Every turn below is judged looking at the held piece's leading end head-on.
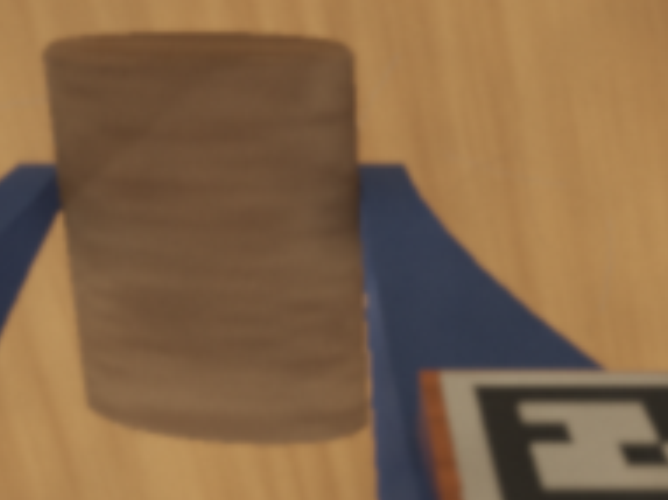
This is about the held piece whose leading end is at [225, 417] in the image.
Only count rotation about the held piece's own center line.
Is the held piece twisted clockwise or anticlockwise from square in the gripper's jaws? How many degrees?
anticlockwise, 14 degrees
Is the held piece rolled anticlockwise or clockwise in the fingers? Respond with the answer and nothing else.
anticlockwise
